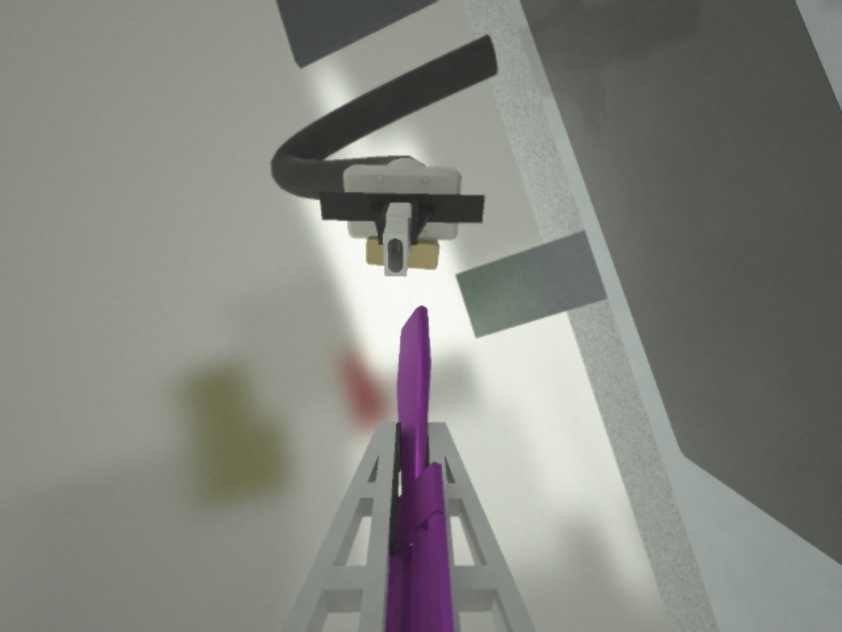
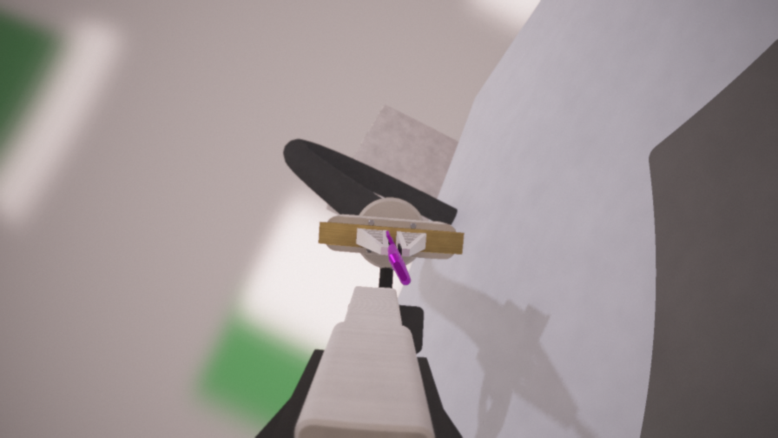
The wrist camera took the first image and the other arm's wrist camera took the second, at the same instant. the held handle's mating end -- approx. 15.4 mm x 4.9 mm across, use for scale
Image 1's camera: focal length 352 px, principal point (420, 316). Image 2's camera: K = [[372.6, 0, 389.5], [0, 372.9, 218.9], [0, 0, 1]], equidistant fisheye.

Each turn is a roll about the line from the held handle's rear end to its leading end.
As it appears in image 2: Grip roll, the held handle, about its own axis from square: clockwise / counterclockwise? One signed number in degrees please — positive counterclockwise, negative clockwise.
31.9
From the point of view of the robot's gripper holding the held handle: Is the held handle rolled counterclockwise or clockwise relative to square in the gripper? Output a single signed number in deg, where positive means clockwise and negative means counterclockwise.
31.9
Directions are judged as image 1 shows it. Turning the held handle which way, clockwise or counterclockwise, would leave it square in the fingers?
counterclockwise
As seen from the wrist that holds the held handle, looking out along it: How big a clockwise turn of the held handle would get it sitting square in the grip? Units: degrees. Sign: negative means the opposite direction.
-31.9
